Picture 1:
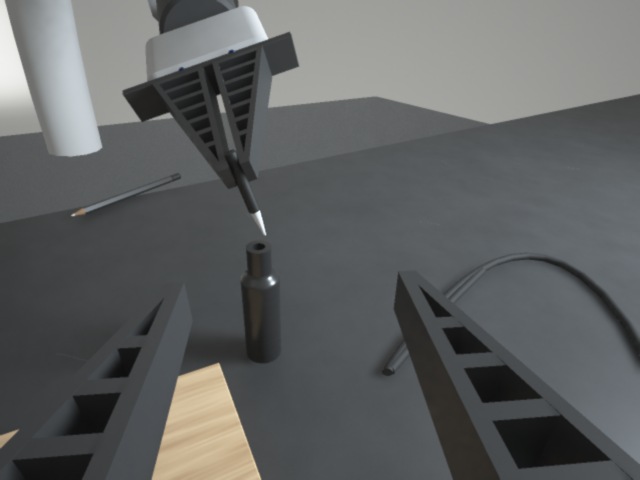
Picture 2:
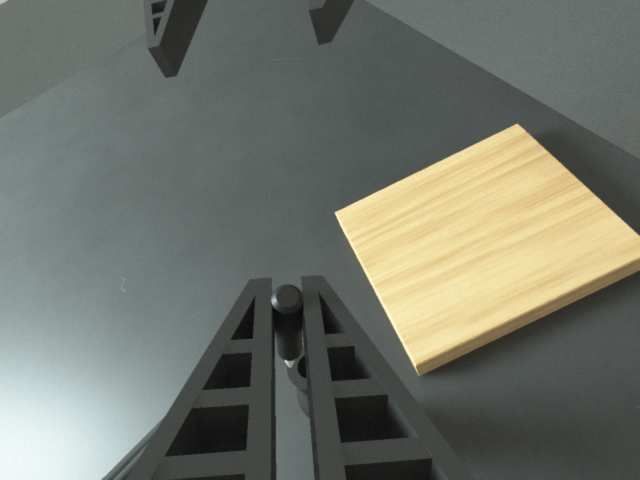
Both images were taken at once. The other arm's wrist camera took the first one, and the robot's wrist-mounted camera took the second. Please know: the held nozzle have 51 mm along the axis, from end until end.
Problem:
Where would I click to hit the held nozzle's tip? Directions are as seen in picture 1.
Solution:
(265, 235)
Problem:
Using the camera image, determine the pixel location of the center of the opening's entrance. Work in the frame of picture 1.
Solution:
(258, 246)
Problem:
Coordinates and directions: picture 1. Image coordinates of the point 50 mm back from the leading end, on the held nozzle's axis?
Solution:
(229, 152)
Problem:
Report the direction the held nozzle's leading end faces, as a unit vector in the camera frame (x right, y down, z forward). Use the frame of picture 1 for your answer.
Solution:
[0.30, 0.84, 0.45]
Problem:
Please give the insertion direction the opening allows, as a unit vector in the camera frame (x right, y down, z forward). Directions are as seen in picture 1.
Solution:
[-0.03, 0.86, 0.50]
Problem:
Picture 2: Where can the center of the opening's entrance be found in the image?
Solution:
(309, 365)
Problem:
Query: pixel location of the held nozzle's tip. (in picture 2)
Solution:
(290, 365)
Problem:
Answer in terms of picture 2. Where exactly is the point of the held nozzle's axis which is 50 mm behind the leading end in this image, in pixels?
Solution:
(287, 298)
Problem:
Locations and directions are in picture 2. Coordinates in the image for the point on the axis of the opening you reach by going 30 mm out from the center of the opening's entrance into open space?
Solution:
(274, 326)
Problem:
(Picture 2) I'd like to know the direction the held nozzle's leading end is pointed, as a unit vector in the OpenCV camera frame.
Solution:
[-0.04, 0.52, 0.85]
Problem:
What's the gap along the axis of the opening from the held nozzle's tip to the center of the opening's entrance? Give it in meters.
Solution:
0.0064 m
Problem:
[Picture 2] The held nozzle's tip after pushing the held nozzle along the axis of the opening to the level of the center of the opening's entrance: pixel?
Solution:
(297, 373)
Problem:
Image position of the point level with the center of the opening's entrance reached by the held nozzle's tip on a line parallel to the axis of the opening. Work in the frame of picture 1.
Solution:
(265, 244)
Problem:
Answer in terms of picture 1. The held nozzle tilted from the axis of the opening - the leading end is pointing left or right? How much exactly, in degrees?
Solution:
Right, 19°
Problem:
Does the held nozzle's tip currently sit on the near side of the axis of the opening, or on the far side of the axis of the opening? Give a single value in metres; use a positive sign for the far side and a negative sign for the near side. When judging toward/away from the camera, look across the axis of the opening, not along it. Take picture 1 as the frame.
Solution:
0.0017
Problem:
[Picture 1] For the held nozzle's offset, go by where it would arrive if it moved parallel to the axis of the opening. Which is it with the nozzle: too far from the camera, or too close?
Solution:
Too far from the camera, 1.7 mm.
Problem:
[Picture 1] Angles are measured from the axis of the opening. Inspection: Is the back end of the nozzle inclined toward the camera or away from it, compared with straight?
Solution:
The back end is inclined 5° away from the camera.
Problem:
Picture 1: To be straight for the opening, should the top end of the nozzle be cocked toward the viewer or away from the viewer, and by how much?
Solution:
Toward the viewer, 5°
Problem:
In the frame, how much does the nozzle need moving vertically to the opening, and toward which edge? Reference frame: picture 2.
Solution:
1.9 mm, toward the top edge
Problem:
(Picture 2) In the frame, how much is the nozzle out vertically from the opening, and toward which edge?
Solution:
1.9 mm, toward the bottom edge
